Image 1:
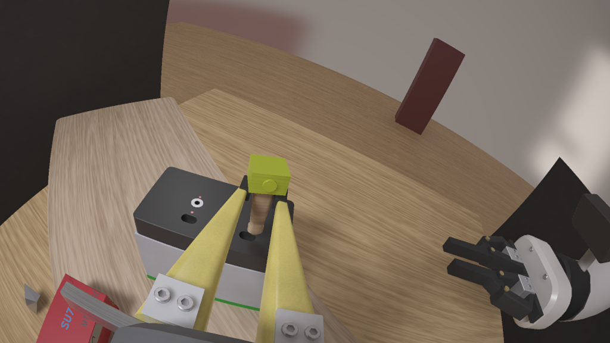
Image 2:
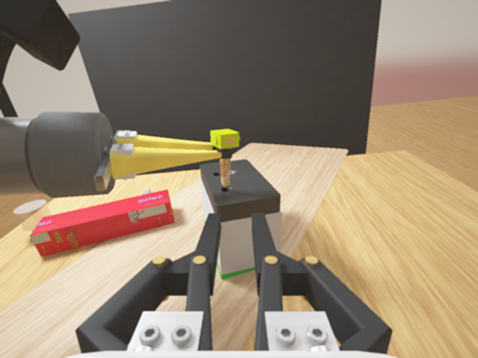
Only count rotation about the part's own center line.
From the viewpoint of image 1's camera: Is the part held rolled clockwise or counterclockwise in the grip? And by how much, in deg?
Counterclockwise, 14.5°

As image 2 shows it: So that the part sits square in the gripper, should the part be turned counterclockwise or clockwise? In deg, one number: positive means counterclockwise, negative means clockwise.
-14.5

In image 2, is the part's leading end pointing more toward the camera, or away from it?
Away

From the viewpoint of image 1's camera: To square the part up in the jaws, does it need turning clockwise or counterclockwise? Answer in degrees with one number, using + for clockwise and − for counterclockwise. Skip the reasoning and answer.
14.5
